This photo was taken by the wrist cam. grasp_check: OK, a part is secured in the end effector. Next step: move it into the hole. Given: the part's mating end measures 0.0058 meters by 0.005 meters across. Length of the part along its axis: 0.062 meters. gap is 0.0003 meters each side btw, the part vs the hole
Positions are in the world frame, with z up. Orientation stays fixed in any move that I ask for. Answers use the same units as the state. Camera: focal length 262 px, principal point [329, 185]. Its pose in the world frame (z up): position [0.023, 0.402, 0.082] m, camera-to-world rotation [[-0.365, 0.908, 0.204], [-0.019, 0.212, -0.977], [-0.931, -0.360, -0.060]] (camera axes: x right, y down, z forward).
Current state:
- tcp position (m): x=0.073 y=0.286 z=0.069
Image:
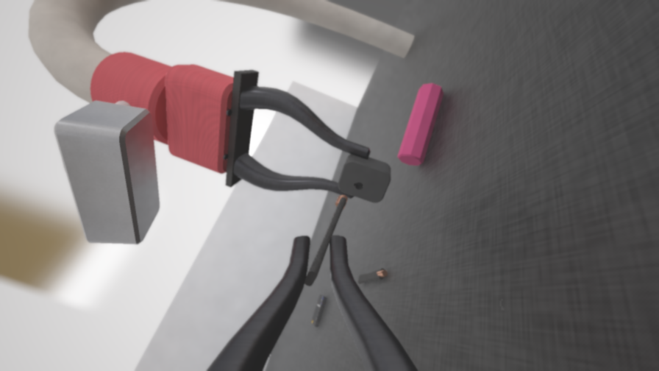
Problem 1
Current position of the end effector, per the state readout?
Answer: x=0.073 y=0.286 z=0.069
